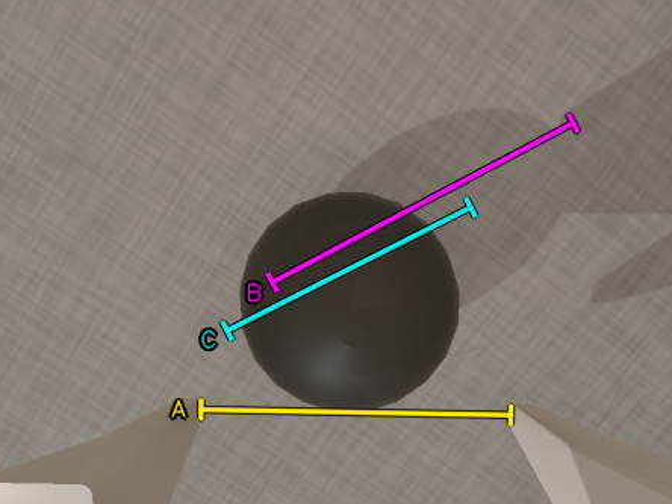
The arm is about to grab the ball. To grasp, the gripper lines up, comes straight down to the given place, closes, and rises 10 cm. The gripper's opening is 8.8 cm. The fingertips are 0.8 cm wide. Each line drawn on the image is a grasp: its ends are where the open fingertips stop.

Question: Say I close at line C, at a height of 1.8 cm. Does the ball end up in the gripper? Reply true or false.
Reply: true
